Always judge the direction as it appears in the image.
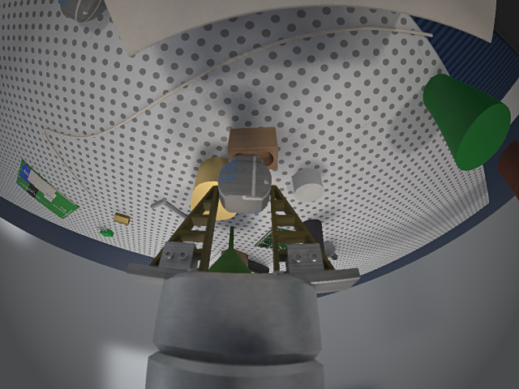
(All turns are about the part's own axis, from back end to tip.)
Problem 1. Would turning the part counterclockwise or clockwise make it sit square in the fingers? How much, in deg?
3 degrees counterclockwise
